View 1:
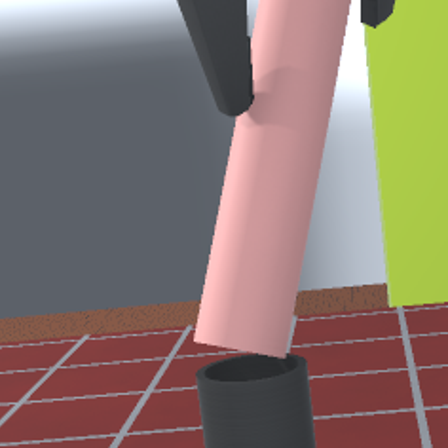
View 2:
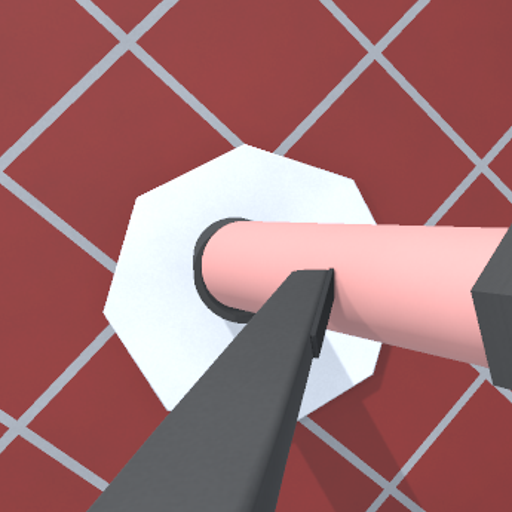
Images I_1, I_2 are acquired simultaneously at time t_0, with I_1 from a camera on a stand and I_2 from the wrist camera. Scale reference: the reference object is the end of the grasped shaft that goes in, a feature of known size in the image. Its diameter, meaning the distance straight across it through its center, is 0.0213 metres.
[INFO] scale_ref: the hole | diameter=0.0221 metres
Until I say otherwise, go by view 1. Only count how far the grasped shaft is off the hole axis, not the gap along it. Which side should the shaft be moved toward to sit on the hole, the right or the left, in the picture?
right
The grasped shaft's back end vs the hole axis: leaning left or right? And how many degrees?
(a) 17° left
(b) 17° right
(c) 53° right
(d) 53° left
b
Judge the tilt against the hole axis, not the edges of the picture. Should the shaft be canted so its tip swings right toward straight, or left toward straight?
Right
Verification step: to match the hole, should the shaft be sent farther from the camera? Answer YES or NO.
NO
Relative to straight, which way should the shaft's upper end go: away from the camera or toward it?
Its upper end should go toward the camera.
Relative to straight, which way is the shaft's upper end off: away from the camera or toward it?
Its upper end is off away from the camera.
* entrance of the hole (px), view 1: (251,367)
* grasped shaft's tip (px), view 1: (239,350)
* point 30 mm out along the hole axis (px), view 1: (236,238)
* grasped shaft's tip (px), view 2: (244,265)
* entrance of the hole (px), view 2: (247,273)
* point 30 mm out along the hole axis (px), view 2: (258,286)
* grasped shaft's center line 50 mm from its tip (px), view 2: (363,280)
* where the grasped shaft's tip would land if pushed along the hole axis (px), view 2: (243,263)
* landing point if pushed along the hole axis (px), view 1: (241,367)
